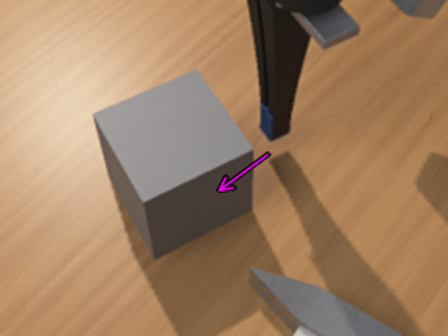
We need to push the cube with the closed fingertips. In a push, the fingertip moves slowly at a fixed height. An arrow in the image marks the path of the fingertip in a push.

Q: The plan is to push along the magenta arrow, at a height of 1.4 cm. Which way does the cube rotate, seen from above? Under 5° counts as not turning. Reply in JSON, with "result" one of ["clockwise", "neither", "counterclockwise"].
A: {"result": "clockwise"}
